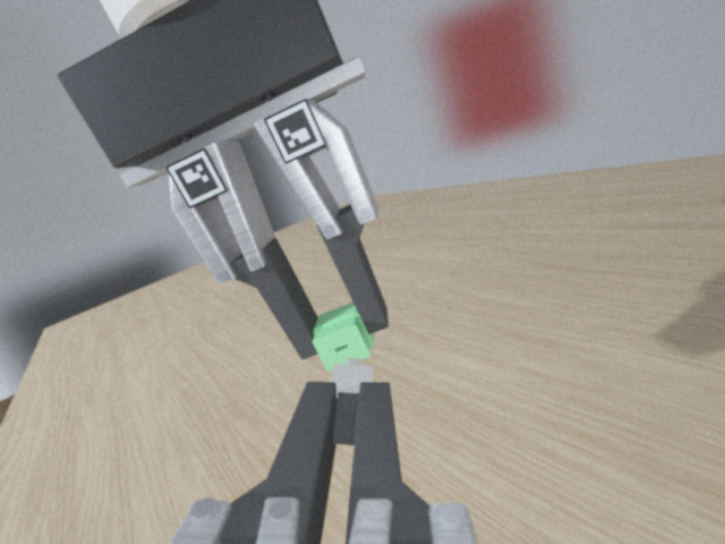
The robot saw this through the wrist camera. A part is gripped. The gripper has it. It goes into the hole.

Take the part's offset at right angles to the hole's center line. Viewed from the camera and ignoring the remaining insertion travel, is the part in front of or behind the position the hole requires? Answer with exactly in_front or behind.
in_front
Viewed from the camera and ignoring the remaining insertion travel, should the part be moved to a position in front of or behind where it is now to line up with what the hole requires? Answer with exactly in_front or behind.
behind
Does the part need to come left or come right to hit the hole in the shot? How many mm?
Left, 6.0 mm
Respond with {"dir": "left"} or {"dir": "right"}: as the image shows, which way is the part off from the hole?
{"dir": "right"}
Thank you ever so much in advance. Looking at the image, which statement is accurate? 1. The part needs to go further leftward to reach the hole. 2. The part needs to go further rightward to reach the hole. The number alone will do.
1
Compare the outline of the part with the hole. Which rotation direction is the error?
Clockwise
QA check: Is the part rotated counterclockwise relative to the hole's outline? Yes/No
No
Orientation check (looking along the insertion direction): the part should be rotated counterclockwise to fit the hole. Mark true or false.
True
